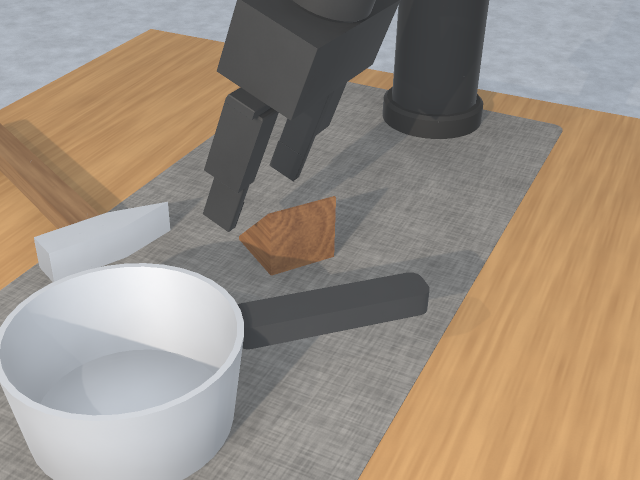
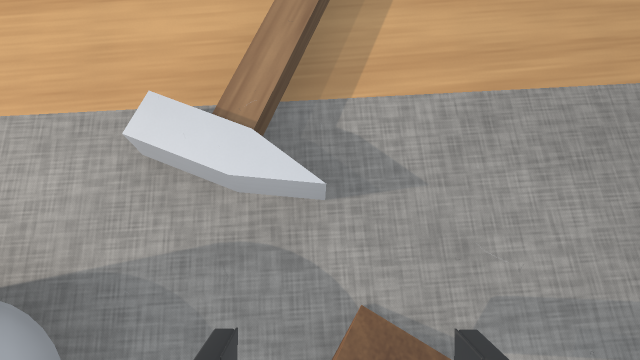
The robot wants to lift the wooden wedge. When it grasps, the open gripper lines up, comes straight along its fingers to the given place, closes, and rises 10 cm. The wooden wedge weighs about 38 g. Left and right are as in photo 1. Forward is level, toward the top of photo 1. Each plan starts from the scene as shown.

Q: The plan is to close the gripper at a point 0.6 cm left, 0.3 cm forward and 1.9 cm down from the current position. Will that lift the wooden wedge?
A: No

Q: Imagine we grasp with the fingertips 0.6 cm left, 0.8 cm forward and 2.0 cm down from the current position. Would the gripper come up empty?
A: Yes.
